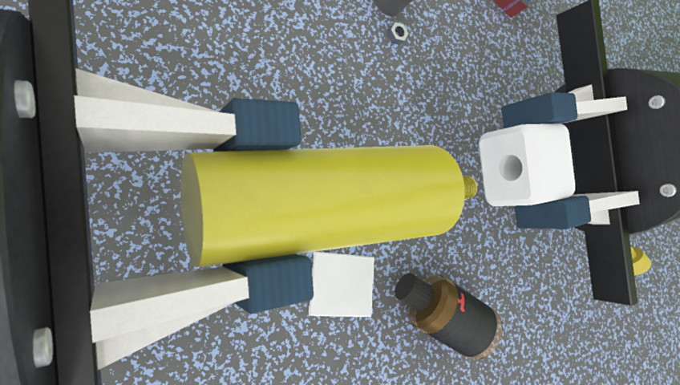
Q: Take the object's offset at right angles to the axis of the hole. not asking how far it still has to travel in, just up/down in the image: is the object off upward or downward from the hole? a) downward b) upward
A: a
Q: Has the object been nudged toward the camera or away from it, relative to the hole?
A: Away from it
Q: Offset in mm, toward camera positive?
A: -3.6 mm
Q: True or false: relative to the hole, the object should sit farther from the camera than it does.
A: False
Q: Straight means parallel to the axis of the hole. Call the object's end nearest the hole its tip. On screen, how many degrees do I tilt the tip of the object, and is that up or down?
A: 2.5°, up
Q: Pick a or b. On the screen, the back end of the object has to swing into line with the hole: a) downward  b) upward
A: a
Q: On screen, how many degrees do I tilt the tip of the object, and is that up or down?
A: 2.5°, up
